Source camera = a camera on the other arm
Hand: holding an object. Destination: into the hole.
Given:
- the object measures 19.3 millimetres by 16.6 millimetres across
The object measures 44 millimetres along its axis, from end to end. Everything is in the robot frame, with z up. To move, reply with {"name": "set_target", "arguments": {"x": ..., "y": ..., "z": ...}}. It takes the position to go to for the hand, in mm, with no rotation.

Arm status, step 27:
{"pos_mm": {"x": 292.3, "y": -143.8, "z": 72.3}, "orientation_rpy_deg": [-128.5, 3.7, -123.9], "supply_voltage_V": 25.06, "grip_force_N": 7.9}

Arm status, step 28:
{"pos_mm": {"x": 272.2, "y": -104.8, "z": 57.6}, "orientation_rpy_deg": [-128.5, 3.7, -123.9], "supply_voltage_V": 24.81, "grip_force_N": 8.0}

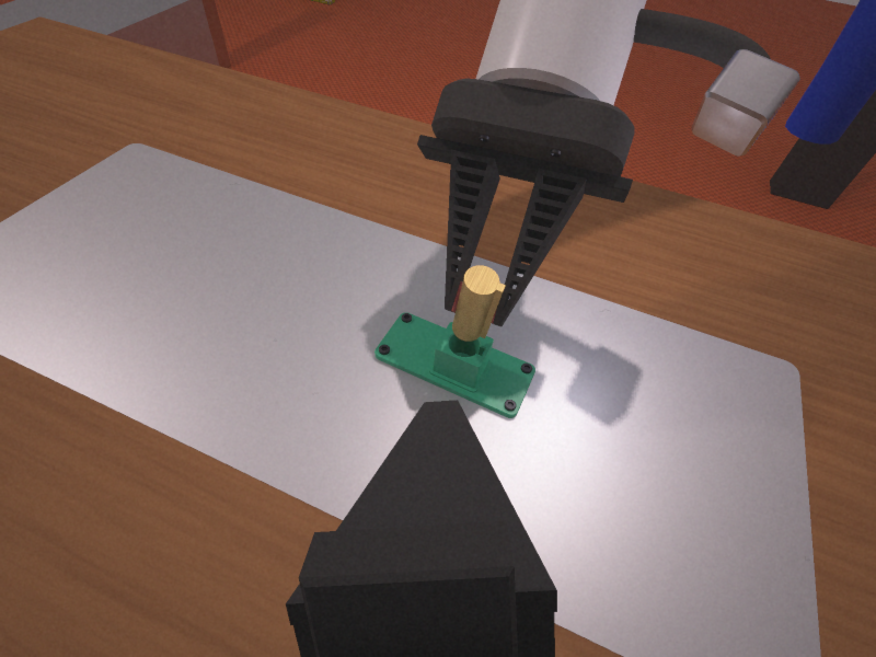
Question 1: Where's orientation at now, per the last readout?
[-128.5, 3.7, -123.9]
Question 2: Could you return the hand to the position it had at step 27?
{"name": "set_target", "arguments": {"x": 292.3, "y": -143.8, "z": 72.3}}
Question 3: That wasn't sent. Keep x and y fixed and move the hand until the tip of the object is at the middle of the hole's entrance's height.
{"name": "set_target", "arguments": {"x": 272.2, "y": -104.8, "z": 43.4}}
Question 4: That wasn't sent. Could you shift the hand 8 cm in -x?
{"name": "set_target", "arguments": {"x": 192.2, "y": -104.8, "z": 57.6}}
